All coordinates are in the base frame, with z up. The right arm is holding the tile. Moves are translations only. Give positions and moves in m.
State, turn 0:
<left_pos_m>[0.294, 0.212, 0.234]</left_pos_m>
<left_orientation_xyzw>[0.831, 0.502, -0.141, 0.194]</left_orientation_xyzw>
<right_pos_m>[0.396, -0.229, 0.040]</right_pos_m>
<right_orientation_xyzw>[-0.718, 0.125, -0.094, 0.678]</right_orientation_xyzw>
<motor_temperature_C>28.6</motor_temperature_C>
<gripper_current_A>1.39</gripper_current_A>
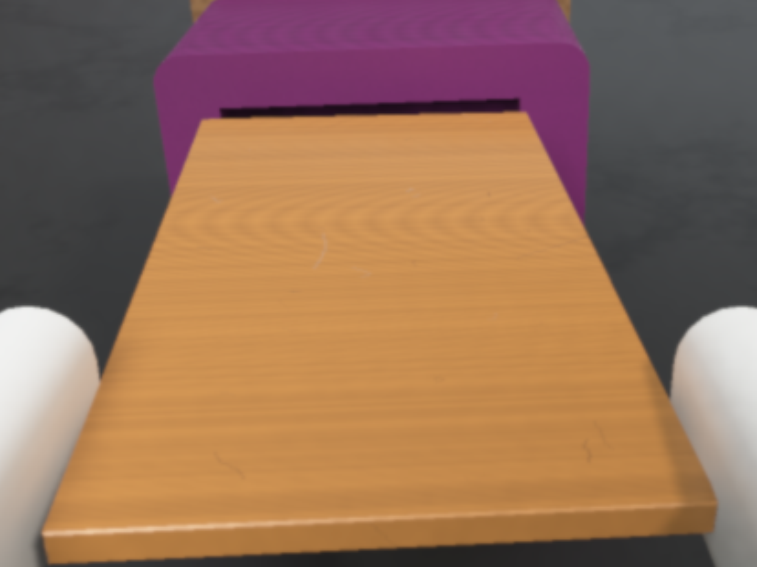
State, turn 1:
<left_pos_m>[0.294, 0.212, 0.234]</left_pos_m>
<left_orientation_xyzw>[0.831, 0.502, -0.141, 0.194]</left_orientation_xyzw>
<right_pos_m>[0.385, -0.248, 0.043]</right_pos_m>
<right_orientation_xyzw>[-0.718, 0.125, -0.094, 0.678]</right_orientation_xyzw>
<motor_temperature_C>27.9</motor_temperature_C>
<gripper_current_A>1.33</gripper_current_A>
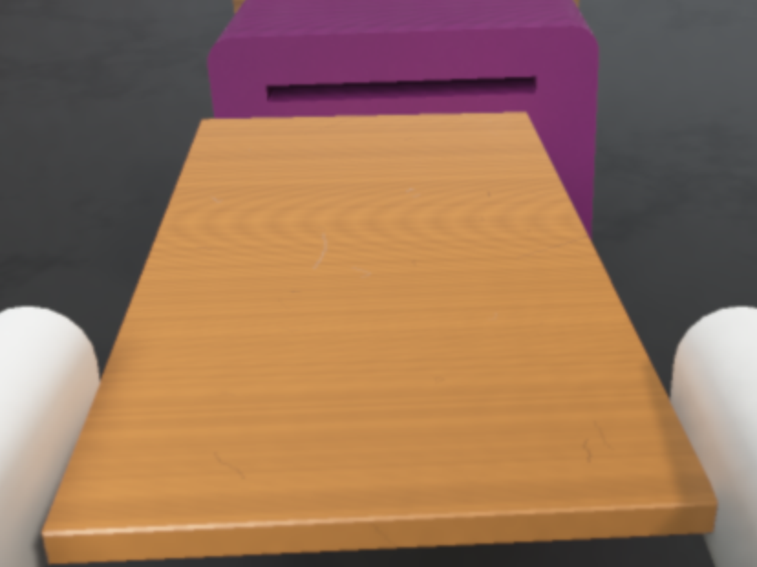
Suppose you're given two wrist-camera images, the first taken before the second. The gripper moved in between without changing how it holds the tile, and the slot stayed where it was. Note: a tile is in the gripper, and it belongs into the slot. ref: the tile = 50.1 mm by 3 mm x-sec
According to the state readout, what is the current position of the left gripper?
[0.294, 0.212, 0.234]
